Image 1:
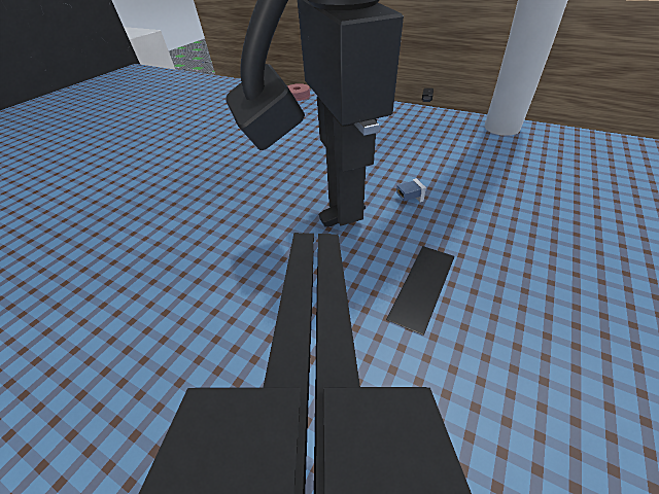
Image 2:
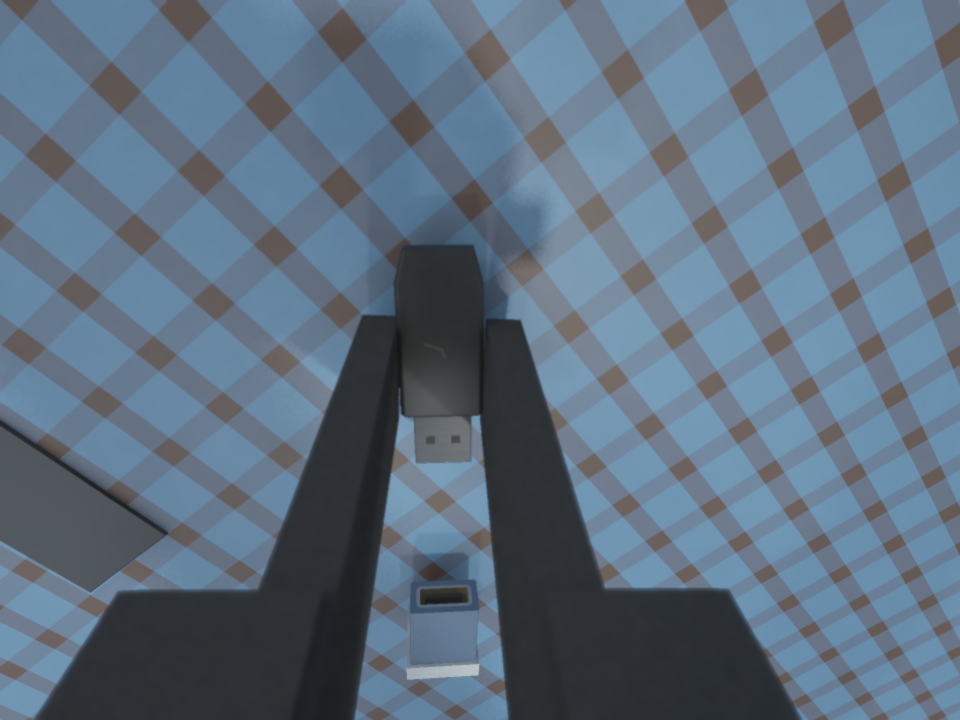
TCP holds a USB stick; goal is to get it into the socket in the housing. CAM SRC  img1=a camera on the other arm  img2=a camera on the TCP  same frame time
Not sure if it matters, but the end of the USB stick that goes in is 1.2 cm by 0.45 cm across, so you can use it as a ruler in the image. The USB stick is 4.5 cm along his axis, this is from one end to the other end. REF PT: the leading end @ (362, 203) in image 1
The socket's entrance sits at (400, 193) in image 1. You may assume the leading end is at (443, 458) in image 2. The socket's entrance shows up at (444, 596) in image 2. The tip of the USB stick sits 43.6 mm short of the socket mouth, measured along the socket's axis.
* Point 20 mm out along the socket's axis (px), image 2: (446, 536)
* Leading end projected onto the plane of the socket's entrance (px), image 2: (439, 599)
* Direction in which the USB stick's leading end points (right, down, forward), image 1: [0.90, -0.39, 0.17]
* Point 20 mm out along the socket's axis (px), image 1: (383, 197)
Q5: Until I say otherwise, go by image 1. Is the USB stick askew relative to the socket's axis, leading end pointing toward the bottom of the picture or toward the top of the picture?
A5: Up
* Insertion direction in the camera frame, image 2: [-0.05, 0.90, 0.44]
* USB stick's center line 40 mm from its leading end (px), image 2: (439, 275)
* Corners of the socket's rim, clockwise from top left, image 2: (419, 589), (467, 587), (469, 602), (419, 605)
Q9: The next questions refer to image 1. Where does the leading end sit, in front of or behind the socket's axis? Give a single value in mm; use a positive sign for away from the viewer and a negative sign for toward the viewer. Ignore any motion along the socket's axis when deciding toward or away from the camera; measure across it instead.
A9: -1.6
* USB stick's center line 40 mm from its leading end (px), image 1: (326, 218)
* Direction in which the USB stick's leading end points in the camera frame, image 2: [0.00, 0.94, 0.34]
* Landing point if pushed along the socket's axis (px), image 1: (401, 193)
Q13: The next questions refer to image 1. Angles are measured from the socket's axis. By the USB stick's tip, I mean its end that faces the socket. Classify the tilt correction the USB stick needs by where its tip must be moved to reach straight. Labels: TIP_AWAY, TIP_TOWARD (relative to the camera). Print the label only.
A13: TIP_AWAY
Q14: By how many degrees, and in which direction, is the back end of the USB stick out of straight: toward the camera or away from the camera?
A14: 2°, away from the camera
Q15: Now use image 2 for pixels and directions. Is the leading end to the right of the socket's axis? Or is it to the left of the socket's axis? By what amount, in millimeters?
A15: Left, 1.2 mm
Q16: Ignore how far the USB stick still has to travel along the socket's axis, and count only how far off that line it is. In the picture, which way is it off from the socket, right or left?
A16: left
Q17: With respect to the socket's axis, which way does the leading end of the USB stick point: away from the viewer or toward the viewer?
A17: Toward
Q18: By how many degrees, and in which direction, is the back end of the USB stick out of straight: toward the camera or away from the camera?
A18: 6°, away from the camera
